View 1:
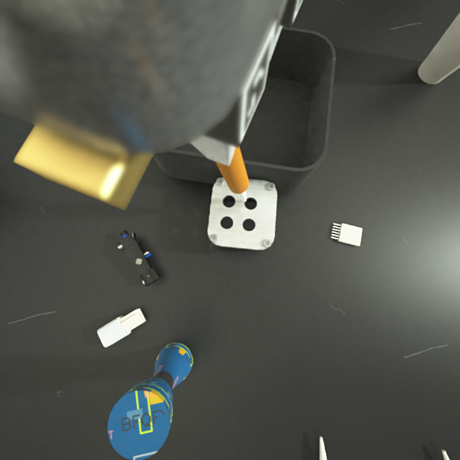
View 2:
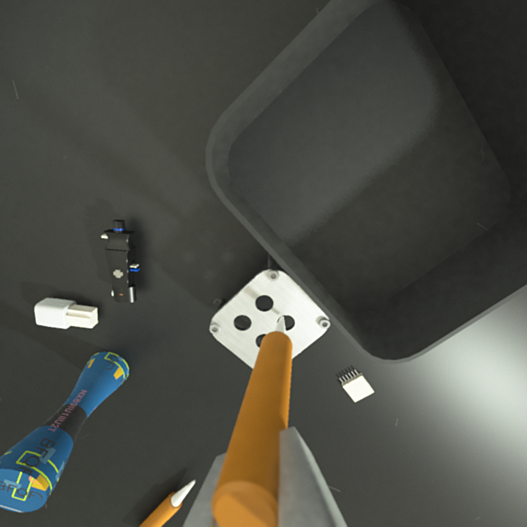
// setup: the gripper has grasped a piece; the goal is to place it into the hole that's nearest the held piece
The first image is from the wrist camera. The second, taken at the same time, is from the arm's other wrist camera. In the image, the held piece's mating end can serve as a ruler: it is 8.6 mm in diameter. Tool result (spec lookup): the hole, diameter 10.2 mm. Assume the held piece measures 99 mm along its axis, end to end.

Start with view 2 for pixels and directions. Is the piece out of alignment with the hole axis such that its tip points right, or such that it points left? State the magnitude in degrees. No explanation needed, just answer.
7° right
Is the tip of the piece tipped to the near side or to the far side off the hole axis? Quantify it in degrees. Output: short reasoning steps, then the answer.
If it were straight, the piece would be seen about 31° from end-on
It's seen about 22° from end-on
Its rear end leans 31 - 22 = 9° to the near side, so its tip points to the far side
Answer: 9° to the far side
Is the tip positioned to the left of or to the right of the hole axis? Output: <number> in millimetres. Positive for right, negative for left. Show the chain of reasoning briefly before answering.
Tip at (282, 317), hole at (286, 323)
Gap along the axis ≈ 1.7 mm
Pushed straight in, it lands at (282, 316)
Its miss has a component of 3.0 px left
Scale that way ≈ 1.81 px/mm
Offset = 3.0 / 1.81 = 1.7 mm
Answer: -1.7
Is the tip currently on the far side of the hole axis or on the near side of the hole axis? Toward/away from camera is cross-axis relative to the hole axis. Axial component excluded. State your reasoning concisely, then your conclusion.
View 2: tip at (282, 317), hole at (286, 323)
View 1: tip at (245, 200), hole at (250, 203)
Let g be the gap along the axis, d the offset away from view 2's camera, and s the offset to the right in view 2
s ≈ -1.7 mm
In view 2 it looks -3.1 mm out along the axis: 0.53 g + 0.85 d + 0.01 s = -3.1
In view 1 it looks -5.0 mm across the axis (right is positive): 0.92 d + 0.38 s = -5.0
Solving: g = 1.8 mm, d = -4.7 mm
Answer: near side
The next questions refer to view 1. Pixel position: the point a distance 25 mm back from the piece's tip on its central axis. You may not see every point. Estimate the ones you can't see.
(240, 188)
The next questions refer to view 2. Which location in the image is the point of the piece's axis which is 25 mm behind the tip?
(278, 338)
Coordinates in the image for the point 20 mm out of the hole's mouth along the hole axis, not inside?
(289, 345)
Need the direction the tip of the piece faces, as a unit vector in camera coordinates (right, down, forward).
[0.14, -0.18, 0.97]
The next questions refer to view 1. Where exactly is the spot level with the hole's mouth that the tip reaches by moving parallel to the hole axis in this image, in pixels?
(244, 201)
